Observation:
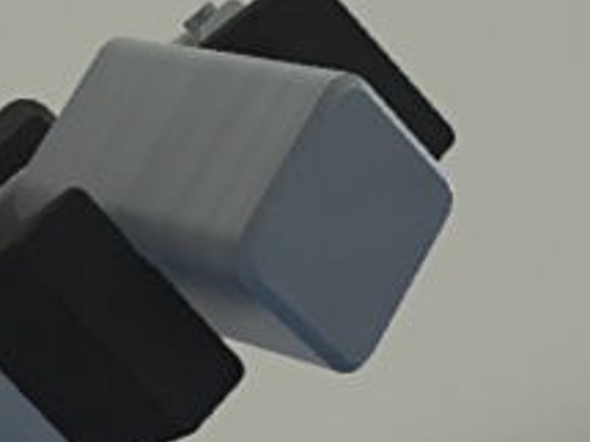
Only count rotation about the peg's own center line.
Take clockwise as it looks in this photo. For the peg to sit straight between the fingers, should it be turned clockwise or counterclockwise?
clockwise

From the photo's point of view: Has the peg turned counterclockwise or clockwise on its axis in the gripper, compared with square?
counterclockwise

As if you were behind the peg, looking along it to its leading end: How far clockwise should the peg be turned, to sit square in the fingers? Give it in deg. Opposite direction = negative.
-19
